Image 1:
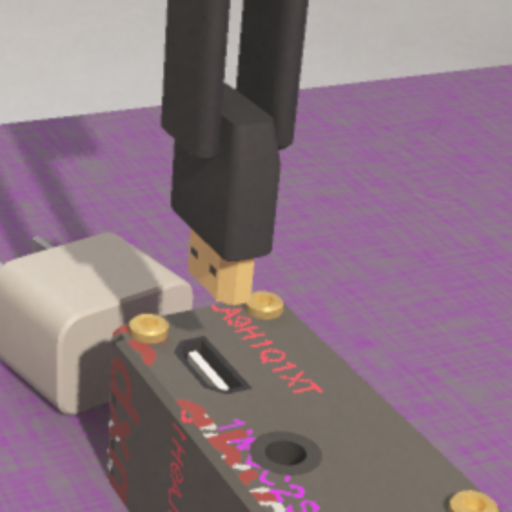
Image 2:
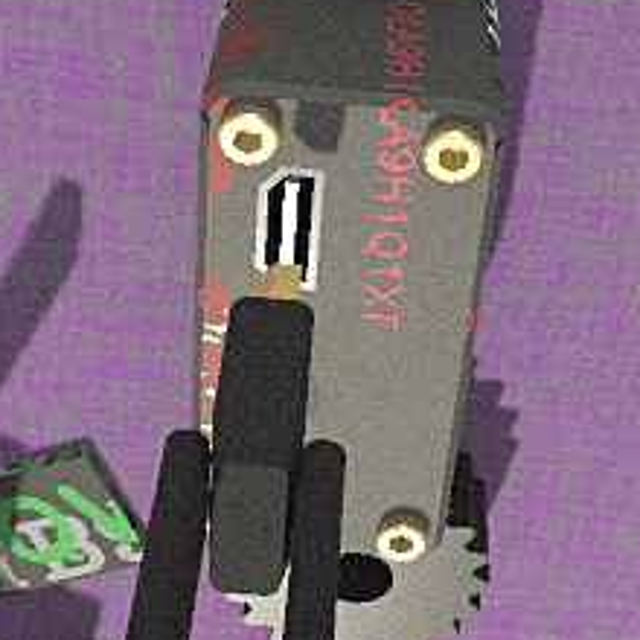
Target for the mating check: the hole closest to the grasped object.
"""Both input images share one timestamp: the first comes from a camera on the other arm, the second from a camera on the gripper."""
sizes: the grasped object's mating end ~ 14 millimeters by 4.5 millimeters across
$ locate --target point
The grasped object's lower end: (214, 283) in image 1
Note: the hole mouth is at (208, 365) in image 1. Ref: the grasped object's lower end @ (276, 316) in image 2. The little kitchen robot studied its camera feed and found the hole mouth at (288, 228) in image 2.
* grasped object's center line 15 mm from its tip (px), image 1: (222, 193)
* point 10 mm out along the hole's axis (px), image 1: (212, 311)
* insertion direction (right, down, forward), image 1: [-0.04, 0.84, 0.54]
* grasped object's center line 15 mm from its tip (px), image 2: (263, 418)
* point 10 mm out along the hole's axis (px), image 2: (280, 285)
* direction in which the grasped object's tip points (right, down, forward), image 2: [0.02, -0.55, 0.84]
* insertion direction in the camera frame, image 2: [0.02, -0.55, 0.84]
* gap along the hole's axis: 14.8 mm
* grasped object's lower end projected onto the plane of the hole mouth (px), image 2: (288, 229)
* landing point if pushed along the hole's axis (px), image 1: (208, 366)
